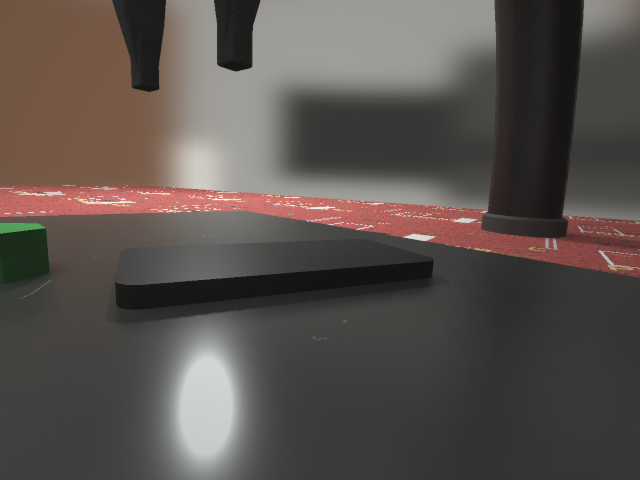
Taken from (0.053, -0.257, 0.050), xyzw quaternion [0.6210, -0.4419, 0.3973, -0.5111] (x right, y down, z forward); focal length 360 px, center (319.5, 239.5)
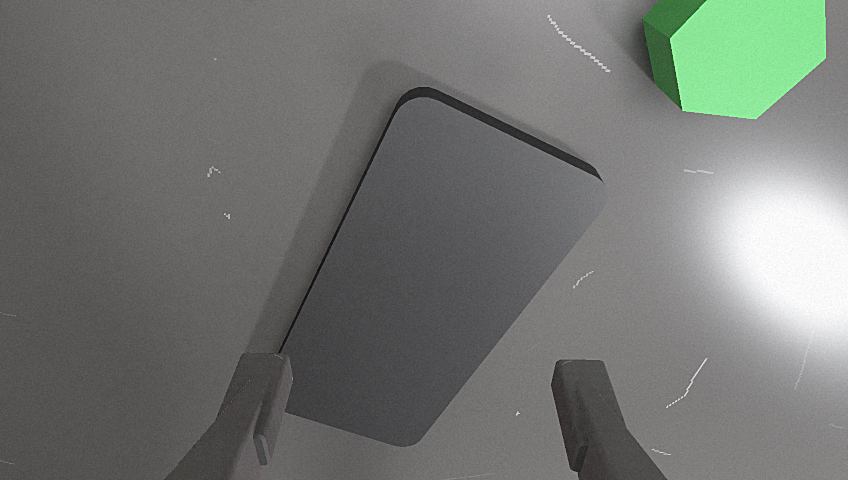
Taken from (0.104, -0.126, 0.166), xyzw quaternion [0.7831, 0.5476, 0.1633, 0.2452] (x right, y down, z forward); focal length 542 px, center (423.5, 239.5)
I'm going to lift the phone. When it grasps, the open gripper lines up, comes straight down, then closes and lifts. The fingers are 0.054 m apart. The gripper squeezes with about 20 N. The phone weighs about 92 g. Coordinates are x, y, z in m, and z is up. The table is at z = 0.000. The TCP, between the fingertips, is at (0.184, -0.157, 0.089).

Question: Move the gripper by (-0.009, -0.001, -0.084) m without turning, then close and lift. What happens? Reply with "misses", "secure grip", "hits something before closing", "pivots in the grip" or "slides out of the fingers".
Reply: hits something before closing
